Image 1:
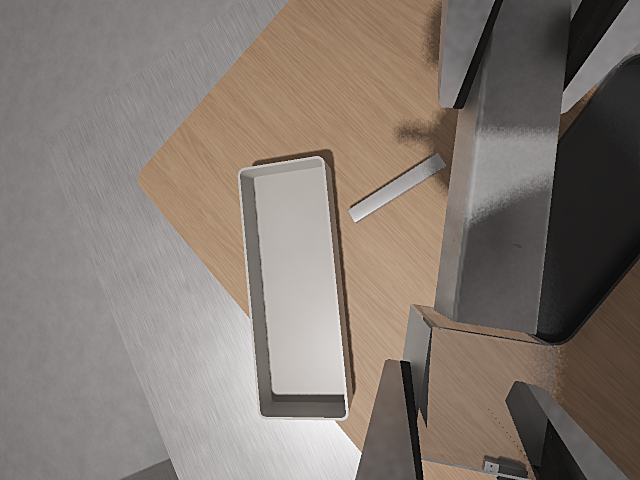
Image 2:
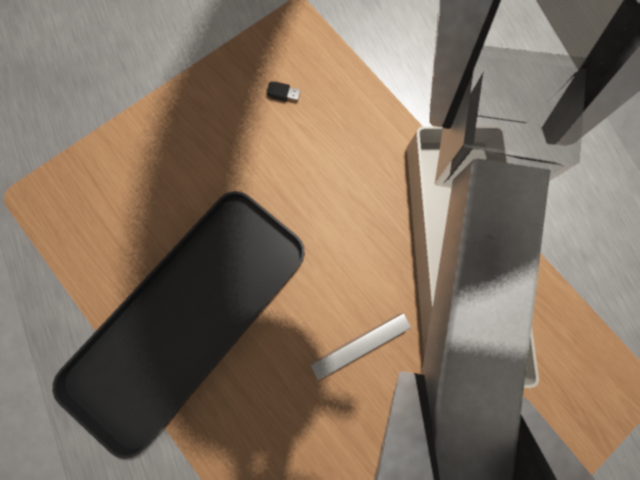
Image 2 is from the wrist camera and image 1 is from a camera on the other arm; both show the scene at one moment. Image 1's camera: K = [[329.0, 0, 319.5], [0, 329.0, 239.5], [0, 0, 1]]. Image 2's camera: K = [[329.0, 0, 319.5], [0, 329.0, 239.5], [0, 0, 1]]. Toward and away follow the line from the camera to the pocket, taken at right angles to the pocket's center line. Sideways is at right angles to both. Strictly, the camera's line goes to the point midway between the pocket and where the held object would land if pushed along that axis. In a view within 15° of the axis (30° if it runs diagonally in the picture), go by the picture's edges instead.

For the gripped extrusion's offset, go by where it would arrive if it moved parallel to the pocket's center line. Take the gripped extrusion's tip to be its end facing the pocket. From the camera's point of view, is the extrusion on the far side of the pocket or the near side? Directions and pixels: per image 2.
The near side
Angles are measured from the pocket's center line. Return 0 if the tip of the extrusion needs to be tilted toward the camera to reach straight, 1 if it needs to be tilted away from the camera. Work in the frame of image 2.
1
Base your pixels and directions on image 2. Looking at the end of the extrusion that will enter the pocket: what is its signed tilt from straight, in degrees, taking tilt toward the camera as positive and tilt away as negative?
4°
